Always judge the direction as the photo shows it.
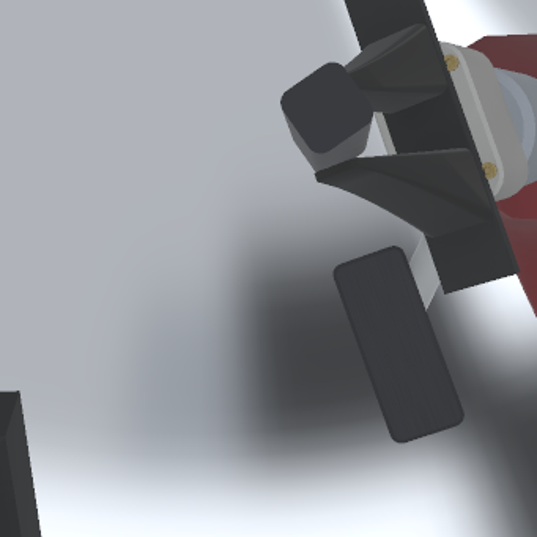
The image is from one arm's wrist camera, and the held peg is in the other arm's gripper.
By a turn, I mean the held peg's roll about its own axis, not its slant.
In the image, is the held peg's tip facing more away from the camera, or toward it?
Toward

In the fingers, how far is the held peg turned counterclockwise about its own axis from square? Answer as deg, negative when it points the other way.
+17
